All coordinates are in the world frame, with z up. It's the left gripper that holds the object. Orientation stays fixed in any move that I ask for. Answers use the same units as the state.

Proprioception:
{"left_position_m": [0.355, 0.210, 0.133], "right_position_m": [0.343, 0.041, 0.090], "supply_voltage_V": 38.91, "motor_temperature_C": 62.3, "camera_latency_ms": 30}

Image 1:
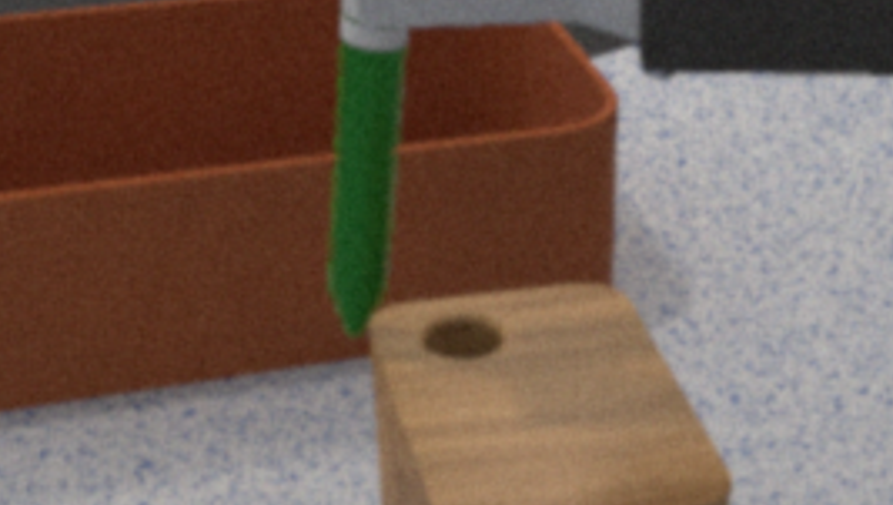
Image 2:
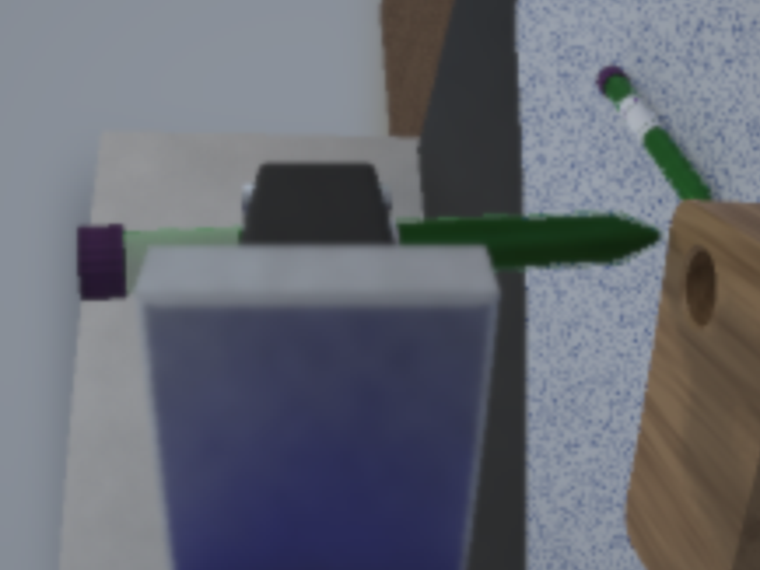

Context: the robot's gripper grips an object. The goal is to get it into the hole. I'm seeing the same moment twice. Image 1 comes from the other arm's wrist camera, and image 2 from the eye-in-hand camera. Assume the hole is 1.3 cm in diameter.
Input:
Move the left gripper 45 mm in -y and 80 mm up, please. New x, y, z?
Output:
[0.355, 0.165, 0.213]
